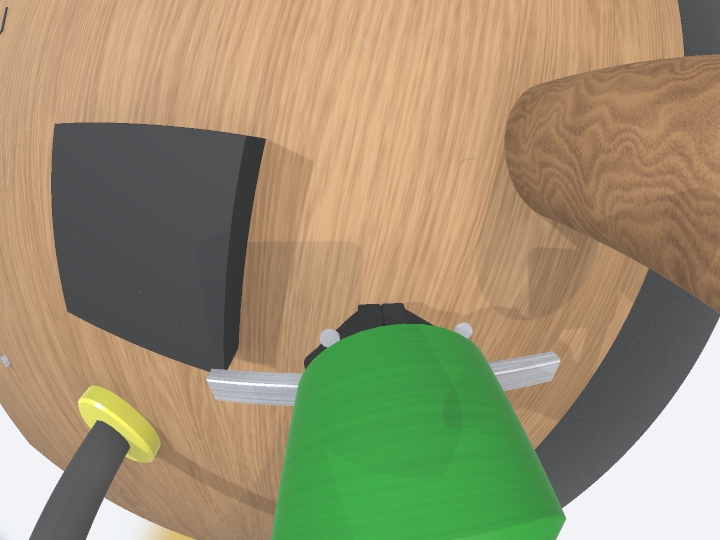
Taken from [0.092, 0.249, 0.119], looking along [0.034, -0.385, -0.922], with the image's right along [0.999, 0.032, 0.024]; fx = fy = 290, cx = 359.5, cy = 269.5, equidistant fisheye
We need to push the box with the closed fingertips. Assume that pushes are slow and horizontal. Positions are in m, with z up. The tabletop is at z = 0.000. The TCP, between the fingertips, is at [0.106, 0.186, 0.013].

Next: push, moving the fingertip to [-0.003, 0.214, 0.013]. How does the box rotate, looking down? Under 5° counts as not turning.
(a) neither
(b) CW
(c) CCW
a
